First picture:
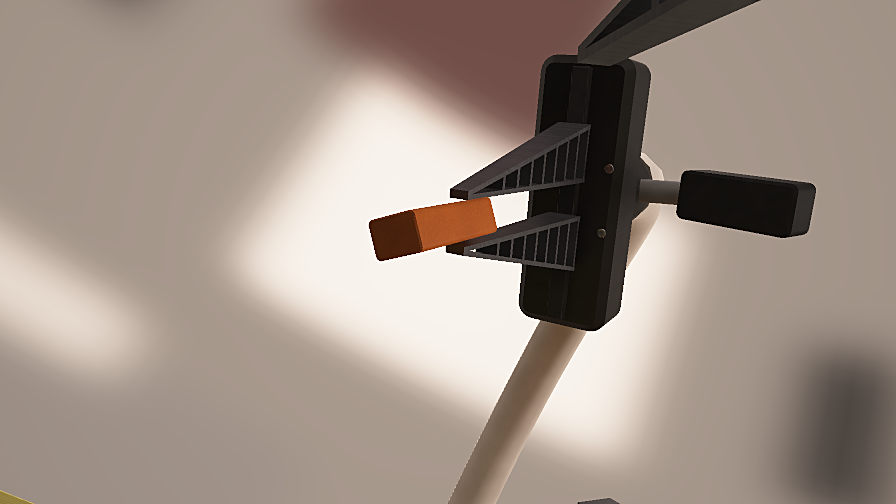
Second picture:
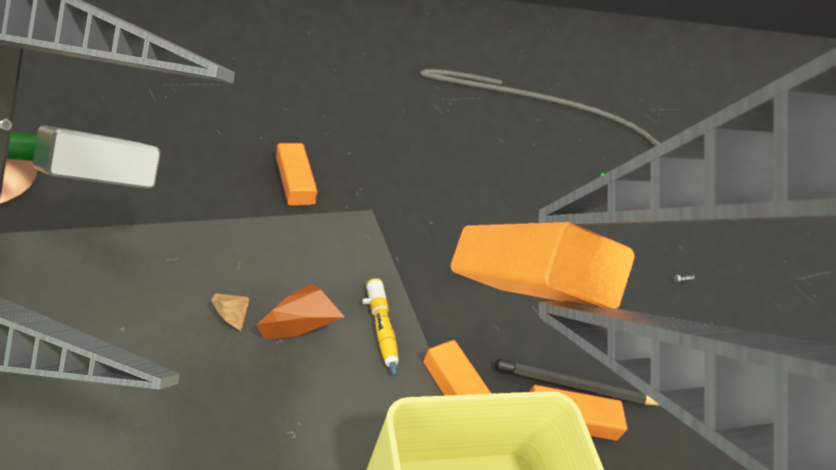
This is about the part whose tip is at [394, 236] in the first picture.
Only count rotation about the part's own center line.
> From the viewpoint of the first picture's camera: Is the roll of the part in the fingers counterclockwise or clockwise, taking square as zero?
counterclockwise
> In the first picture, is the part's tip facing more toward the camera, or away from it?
toward
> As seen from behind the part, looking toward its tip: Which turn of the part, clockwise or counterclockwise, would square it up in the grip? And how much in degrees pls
20° counterclockwise
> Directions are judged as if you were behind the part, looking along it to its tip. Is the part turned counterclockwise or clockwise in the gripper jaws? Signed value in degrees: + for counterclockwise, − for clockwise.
-20
